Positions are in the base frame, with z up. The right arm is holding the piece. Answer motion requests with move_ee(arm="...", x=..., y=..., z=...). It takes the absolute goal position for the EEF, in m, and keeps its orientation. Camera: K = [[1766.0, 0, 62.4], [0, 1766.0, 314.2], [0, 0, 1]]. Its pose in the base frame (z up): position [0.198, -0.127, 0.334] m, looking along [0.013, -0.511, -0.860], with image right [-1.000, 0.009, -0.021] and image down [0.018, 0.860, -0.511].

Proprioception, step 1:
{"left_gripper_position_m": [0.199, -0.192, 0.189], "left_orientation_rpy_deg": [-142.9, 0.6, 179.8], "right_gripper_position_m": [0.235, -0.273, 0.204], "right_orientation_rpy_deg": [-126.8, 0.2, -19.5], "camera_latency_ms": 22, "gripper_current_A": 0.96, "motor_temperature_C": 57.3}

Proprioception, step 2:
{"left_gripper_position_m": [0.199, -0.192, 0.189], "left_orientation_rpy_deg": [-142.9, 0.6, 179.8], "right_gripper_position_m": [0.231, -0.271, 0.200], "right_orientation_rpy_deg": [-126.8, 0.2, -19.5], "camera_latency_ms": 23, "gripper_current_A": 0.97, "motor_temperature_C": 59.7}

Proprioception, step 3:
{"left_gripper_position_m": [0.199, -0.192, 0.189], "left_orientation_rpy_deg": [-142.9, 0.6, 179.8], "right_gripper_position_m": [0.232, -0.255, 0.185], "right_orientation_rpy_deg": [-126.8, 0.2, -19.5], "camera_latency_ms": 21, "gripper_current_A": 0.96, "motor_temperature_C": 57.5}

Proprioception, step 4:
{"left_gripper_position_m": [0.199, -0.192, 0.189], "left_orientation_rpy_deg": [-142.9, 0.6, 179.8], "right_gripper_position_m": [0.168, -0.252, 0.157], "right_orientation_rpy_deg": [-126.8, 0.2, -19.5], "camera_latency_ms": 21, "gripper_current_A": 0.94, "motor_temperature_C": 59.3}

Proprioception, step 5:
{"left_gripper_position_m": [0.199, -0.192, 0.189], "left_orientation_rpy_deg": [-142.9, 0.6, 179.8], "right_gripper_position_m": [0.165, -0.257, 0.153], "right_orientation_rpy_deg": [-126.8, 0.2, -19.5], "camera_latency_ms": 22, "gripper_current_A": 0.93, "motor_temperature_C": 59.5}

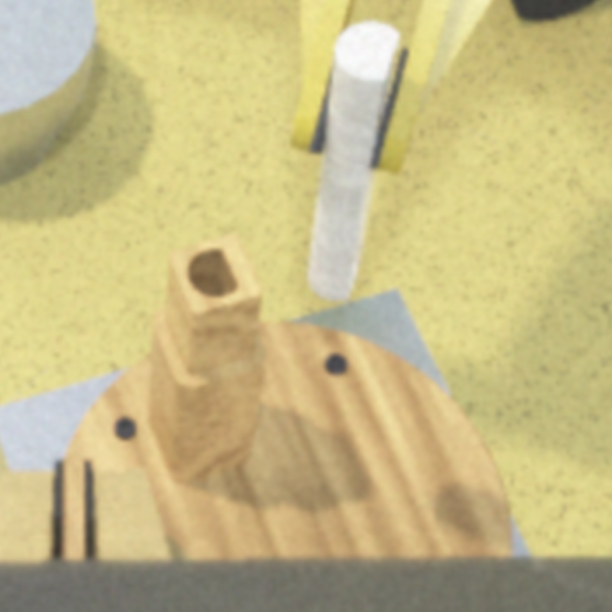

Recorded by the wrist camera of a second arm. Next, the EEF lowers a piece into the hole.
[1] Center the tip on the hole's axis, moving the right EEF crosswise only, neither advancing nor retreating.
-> move_ee(arm="right", x=0.182, y=-0.262, z=0.153)
